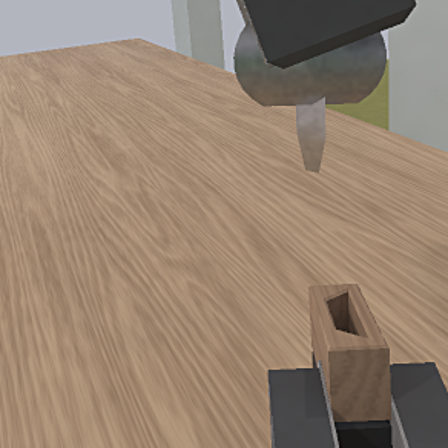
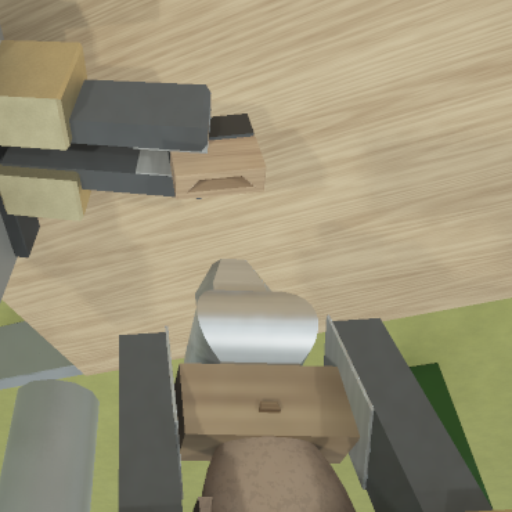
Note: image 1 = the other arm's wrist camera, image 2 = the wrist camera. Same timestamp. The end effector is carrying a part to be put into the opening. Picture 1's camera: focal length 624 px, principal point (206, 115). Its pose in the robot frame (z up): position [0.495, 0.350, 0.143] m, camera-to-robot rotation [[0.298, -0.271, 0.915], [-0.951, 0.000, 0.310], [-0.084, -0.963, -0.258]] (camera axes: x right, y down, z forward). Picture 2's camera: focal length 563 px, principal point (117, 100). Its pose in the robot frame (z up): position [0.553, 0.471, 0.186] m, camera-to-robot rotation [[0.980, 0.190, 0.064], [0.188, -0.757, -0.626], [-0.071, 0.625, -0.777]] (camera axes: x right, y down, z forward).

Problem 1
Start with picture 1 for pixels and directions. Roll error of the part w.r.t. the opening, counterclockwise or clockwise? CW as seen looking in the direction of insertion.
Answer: Clockwise
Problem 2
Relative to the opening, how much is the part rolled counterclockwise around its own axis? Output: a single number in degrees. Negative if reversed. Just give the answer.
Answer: -7
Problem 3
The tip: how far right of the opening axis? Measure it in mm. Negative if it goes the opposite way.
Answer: -4
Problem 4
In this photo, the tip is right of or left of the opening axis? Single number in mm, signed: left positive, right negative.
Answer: 4
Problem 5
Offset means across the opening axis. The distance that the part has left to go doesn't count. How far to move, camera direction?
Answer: 3 mm away from the camera.
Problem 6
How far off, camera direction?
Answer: 3 mm too close to the camera.
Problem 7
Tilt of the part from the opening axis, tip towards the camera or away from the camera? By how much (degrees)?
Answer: 3° away
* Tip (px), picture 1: (312, 165)
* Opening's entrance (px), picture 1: (344, 312)
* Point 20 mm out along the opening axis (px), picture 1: (339, 205)
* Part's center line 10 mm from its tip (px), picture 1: (310, 108)
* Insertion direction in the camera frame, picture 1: [0.07, 0.99, 0.14]
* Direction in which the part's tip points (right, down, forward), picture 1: [0.06, 0.98, 0.19]
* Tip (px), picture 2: (232, 261)
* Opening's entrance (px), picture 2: (220, 185)
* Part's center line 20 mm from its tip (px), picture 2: (247, 345)
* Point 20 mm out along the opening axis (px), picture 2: (235, 244)
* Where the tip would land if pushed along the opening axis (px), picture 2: (210, 173)
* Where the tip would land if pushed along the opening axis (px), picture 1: (319, 320)
